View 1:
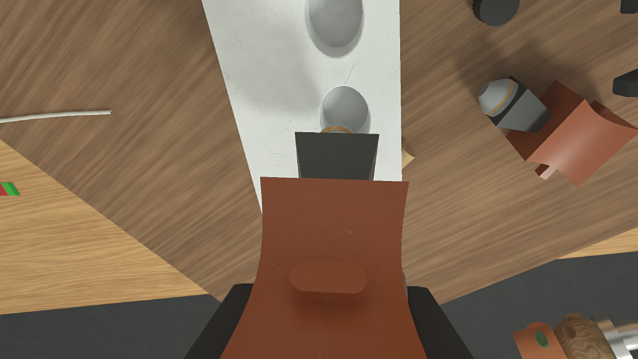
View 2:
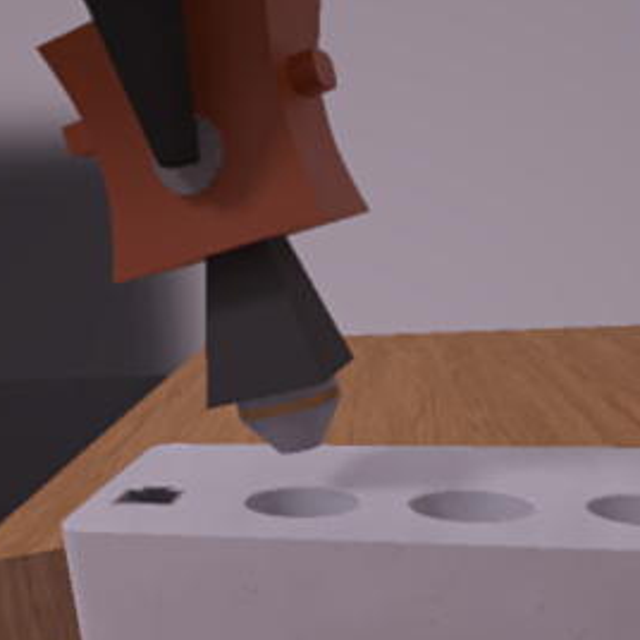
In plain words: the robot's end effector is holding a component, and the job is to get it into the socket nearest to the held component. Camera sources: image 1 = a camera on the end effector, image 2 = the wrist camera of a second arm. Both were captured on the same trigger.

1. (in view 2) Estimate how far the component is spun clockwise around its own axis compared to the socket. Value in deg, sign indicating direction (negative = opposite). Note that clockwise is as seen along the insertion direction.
8

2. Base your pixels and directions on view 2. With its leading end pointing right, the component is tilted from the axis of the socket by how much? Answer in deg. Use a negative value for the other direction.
12

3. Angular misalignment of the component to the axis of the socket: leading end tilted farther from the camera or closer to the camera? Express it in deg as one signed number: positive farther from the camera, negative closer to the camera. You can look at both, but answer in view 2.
-4

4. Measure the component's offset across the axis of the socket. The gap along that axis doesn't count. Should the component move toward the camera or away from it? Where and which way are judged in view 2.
toward
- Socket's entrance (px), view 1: (344, 120)
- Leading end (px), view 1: (337, 135)
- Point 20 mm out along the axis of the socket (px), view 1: (343, 146)
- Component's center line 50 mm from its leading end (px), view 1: (331, 270)
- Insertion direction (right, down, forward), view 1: [0.08, -0.55, 0.83]
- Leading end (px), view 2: (300, 448)
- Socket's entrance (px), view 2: (303, 500)
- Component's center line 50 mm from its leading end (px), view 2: (232, 192)
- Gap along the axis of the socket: 10.6 mm
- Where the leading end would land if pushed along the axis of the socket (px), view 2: (302, 496)
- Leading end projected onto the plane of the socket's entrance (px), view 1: (338, 122)
